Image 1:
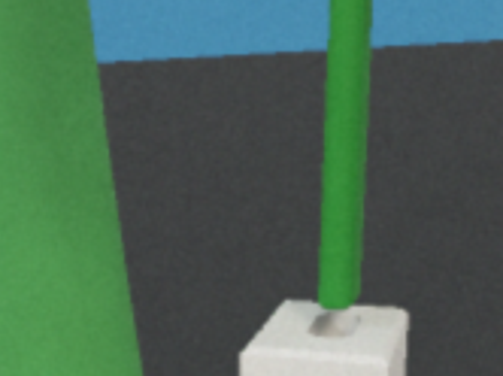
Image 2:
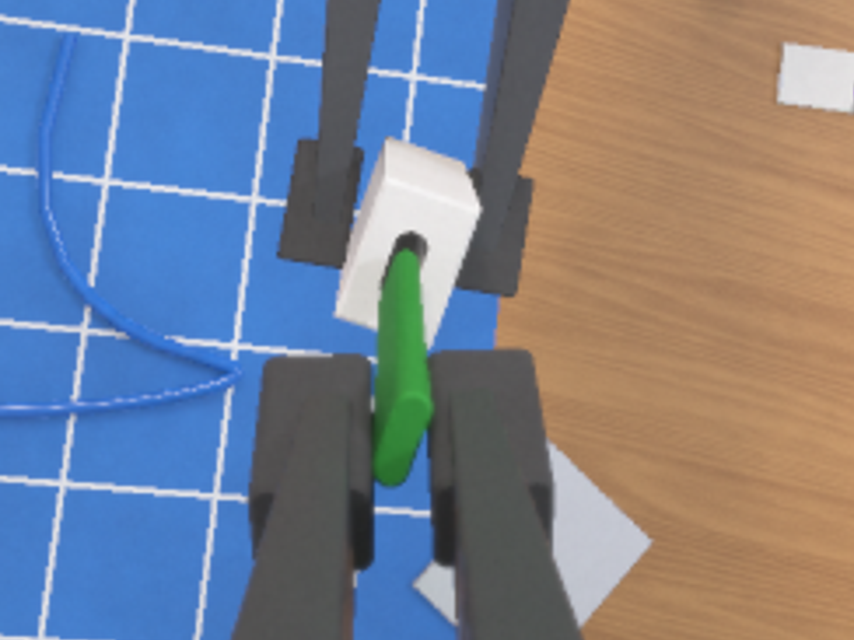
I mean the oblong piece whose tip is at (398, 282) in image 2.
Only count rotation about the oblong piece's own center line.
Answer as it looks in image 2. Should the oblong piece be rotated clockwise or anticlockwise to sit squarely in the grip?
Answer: anticlockwise
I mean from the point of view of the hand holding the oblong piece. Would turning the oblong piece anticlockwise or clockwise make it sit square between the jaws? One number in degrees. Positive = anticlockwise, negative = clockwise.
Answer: 21
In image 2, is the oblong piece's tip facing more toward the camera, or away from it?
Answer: away
